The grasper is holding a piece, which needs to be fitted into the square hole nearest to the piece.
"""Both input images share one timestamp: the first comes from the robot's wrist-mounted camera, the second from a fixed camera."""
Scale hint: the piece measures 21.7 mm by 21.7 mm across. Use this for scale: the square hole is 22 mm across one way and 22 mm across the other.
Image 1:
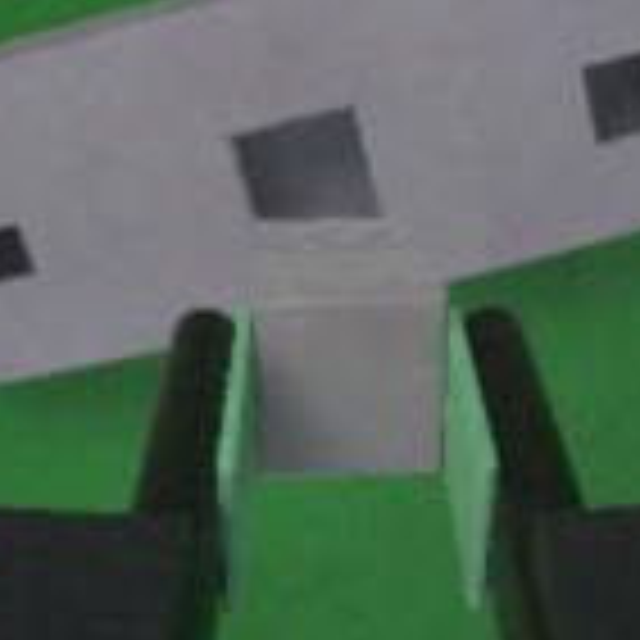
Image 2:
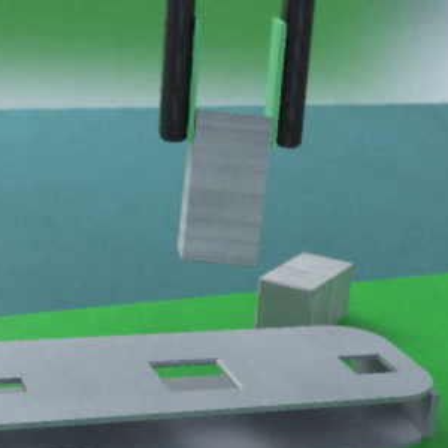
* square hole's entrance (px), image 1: x=308, y=181
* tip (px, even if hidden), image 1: x=329, y=289
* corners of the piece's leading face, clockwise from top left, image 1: x=259, y=222, x=399, y=220, x=398, y=353, x=261, y=356
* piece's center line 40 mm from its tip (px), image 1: x=349, y=382
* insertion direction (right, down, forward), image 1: [0.00, -0.26, 0.97]
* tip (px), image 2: x=215, y=259
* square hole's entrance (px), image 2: x=195, y=374
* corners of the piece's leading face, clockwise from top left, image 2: x=179, y=252, x=245, y=258, x=254, y=267, x=183, y=260
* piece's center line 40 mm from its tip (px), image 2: x=230, y=122
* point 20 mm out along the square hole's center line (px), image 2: x=200, y=313
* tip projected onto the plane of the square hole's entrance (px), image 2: x=205, y=378
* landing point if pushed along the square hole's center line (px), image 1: x=326, y=195

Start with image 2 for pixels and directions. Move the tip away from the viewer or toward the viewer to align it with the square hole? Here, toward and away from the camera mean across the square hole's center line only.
away

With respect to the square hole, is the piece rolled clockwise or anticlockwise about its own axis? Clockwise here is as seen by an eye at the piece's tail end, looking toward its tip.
clockwise

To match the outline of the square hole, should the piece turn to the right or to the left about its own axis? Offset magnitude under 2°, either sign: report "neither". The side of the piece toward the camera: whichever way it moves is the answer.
right

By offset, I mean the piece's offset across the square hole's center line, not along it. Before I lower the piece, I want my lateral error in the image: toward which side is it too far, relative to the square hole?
The right.

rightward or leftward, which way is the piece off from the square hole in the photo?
rightward

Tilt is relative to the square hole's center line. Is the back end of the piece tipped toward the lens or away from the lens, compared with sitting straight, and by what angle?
Away from the lens, 11°

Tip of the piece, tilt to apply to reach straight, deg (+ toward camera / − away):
-11°
